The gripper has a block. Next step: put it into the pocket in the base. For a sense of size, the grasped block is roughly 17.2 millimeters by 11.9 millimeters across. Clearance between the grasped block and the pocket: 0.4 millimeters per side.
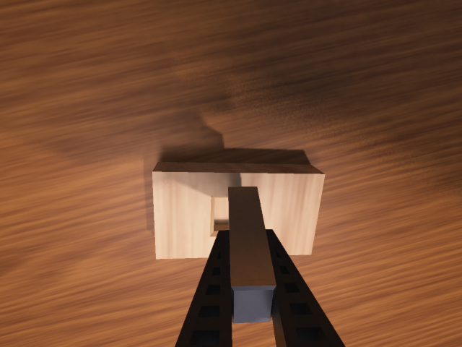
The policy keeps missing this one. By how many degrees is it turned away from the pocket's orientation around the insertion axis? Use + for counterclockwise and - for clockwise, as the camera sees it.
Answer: 4°
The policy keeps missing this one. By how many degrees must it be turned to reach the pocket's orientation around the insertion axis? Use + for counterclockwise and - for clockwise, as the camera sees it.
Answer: -4°
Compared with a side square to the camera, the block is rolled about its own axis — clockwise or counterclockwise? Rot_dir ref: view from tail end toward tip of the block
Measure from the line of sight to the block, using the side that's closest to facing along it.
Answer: Clockwise
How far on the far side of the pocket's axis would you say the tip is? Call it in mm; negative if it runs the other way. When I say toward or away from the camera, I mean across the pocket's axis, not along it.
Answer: -10.9
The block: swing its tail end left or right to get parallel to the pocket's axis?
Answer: Right
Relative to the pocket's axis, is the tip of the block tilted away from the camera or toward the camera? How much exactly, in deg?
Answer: Toward, 12°
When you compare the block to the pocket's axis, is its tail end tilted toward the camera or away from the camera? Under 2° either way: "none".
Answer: Away
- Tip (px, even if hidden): (242, 202)
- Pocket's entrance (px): (227, 216)
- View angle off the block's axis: 39°
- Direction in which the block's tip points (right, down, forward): [-0.03, -0.53, 0.85]
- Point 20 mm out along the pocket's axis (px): (232, 239)
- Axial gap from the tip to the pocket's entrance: 11.5 mm
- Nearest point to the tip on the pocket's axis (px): (230, 228)
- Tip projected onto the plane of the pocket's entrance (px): (238, 191)
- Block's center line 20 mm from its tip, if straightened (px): (251, 225)
